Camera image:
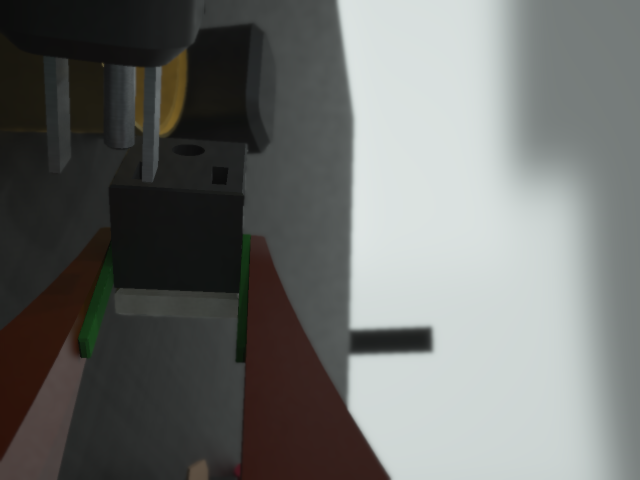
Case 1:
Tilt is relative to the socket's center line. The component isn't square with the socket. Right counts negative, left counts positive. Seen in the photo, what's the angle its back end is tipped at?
-2.7°
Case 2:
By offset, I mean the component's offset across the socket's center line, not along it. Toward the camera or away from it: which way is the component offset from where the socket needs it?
Toward
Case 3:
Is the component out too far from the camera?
No
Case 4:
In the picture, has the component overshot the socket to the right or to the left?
It has overshot to the left.
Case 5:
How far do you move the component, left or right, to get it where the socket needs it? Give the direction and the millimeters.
11.6 mm right
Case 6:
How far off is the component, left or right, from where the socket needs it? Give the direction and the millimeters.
11.6 mm left
